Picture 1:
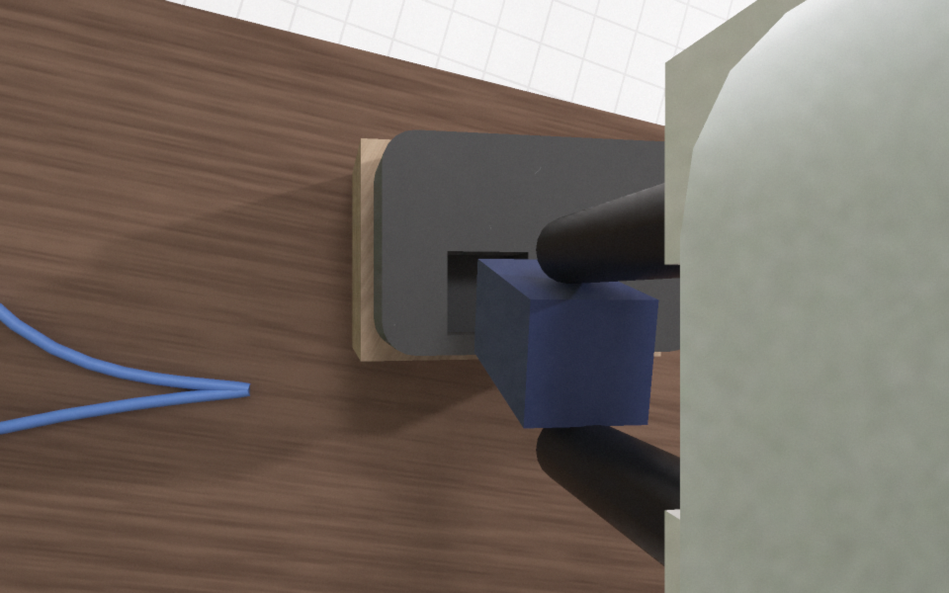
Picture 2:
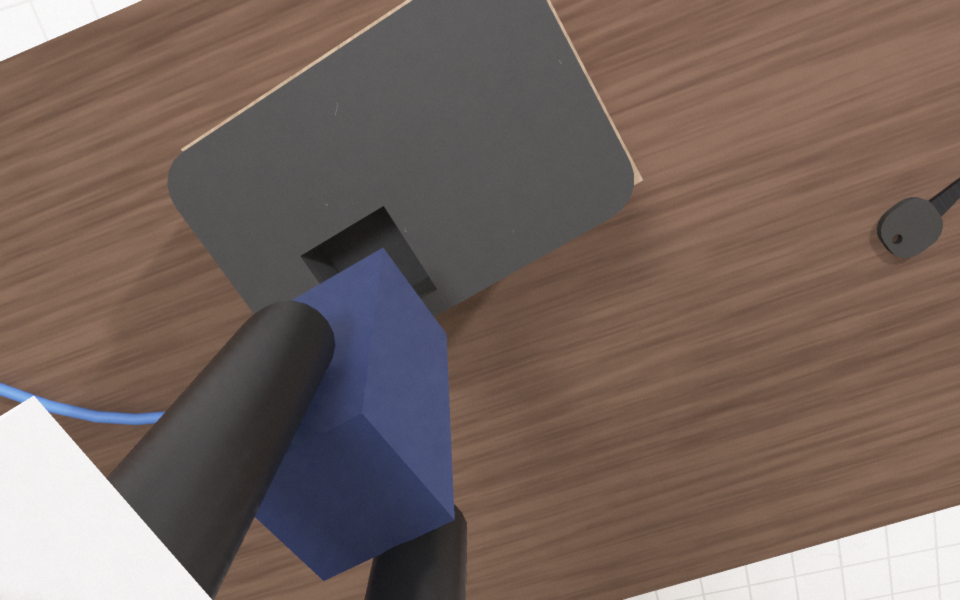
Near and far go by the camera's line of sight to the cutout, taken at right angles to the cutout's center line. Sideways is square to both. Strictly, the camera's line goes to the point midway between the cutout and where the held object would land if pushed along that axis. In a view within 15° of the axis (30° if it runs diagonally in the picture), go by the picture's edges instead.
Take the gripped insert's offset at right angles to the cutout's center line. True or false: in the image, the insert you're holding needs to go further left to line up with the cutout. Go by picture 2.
True
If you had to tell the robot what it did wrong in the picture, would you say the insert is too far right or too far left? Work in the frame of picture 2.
I'd say it's too far right.
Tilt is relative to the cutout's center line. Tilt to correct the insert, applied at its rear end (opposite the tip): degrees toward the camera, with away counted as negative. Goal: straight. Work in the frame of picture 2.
8°
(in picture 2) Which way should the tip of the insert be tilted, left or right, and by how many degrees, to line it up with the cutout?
Right, 8 degrees
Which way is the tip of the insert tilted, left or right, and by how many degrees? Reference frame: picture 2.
Left, 8 degrees
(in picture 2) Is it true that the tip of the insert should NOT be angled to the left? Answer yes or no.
yes
